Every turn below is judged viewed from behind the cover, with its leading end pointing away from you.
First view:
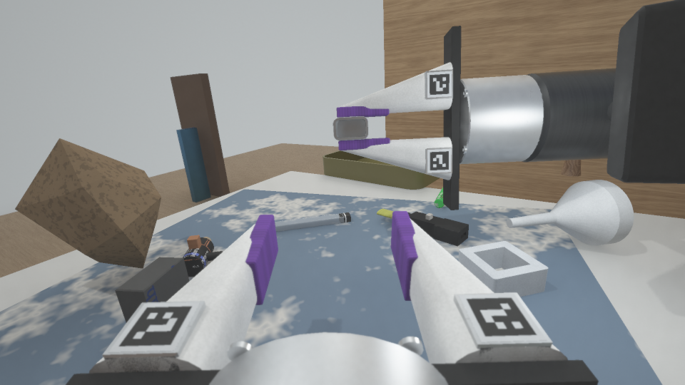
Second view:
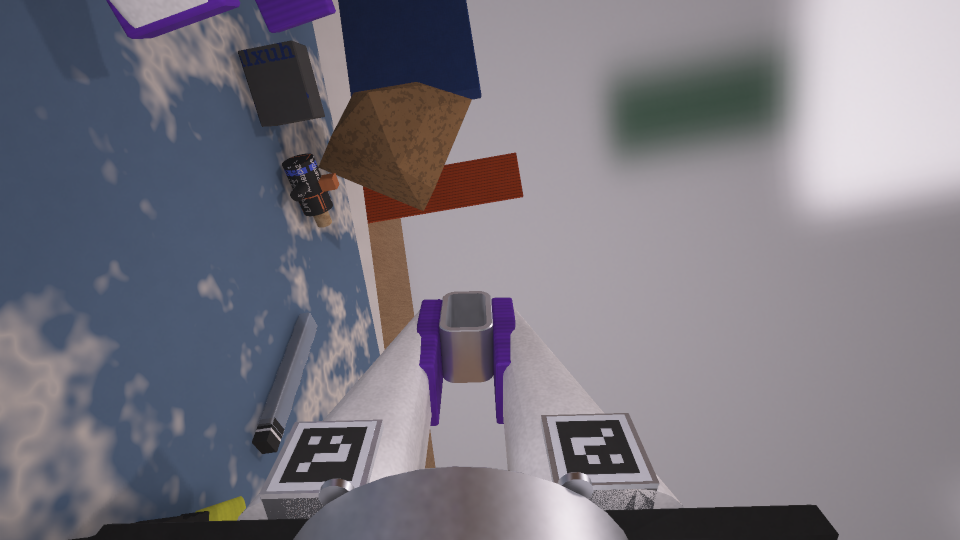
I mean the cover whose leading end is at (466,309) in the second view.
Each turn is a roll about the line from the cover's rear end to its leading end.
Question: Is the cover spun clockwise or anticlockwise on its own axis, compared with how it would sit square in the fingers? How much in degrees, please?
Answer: 0 degrees

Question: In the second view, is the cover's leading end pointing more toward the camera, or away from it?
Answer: toward
